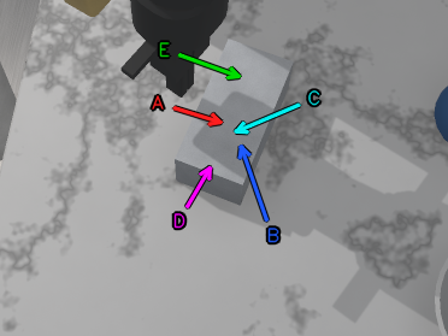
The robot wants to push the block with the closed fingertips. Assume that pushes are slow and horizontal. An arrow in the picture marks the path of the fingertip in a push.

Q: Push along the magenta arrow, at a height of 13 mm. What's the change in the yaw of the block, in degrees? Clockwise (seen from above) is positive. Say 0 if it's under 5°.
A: 0
